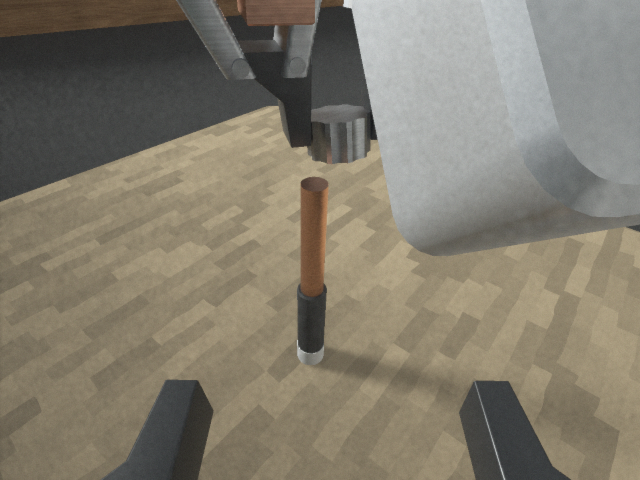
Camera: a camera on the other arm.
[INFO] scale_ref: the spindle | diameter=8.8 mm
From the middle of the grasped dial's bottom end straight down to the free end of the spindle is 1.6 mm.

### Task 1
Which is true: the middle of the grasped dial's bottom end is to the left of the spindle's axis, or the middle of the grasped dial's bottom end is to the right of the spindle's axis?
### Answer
right
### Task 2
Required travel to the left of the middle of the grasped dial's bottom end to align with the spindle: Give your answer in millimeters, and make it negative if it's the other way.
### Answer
7.4
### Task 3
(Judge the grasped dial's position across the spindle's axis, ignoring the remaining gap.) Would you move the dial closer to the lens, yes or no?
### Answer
Yes
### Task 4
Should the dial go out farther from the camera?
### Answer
No
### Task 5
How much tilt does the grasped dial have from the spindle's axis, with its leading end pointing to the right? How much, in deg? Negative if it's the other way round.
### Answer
6
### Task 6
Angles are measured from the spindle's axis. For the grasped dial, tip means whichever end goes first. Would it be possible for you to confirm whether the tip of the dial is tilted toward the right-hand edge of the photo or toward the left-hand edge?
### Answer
It is tilted toward the right-hand edge.
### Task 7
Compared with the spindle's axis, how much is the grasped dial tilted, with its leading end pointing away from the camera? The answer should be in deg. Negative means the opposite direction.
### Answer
-5
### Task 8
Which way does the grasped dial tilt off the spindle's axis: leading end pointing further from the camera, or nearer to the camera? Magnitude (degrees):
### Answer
nearer, 5°
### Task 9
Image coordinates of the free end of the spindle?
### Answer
(314, 183)
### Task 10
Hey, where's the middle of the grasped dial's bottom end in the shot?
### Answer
(338, 152)
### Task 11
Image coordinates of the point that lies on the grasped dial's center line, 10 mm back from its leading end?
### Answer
(337, 122)
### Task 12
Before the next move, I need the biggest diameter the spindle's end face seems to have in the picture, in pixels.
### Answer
28 px
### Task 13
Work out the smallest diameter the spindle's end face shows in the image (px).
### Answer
15 px
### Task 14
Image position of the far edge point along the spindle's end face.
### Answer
(315, 176)
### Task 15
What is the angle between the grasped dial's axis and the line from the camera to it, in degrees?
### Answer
69°
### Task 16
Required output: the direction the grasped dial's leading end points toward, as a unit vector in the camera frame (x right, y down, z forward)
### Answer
[0.07, 0.83, 0.55]
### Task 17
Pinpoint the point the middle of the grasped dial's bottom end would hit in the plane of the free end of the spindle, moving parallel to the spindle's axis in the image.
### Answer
(338, 156)
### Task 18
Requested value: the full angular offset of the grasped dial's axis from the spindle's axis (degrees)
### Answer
8°
